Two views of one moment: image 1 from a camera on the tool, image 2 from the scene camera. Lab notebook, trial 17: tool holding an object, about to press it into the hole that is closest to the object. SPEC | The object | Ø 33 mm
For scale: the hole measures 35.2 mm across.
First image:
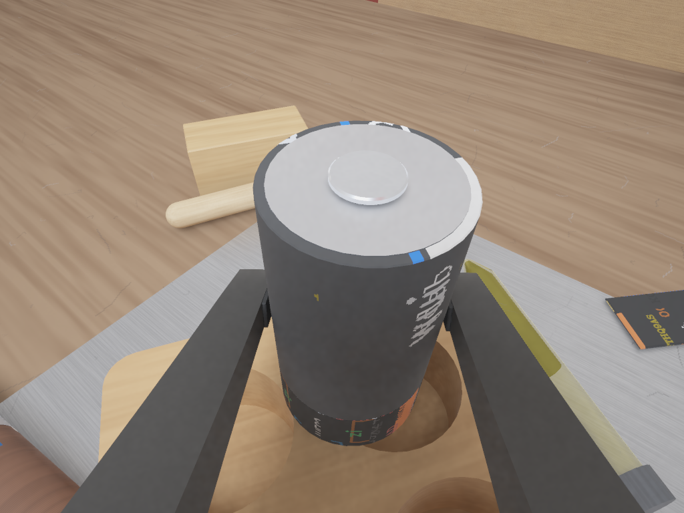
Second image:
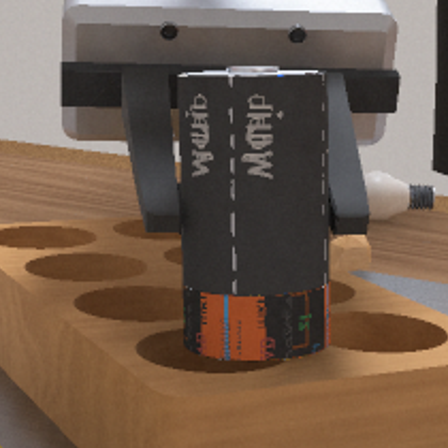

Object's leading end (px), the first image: (349, 378)
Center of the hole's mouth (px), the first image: (389, 380)
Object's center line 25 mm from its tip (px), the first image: (354, 320)
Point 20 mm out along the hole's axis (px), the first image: (395, 332)
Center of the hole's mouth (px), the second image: (213, 348)
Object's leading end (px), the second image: (257, 343)
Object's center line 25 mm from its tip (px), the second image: (255, 233)
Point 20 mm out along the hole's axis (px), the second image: (216, 261)
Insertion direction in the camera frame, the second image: [-0.03, 0.99, 0.15]
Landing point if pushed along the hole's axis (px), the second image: (256, 348)
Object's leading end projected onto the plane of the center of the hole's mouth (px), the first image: (349, 380)

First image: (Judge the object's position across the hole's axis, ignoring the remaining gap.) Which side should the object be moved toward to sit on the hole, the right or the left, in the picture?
right

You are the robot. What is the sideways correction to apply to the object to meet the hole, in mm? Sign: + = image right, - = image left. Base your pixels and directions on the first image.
+9.8 mm

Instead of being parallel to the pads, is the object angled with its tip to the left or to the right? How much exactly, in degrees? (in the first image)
3 deg left

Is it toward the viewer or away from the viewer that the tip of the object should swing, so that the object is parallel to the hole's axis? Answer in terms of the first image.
Toward

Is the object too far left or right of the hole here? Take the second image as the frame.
right

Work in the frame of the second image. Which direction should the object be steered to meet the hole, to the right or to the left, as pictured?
It should be steered to the left.
